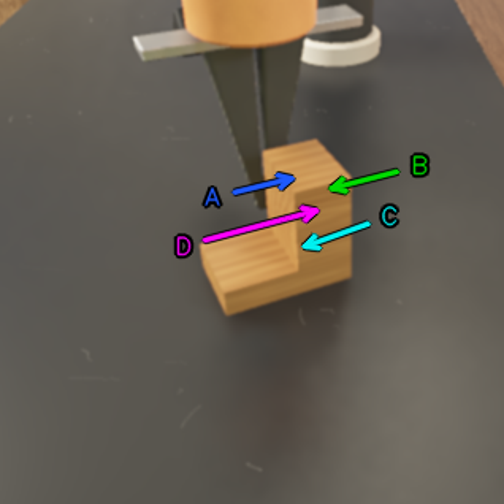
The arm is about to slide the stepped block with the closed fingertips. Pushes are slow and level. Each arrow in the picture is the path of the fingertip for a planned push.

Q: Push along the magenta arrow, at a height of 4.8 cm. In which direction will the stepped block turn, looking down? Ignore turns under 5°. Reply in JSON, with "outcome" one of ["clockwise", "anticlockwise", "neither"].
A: {"outcome": "anticlockwise"}
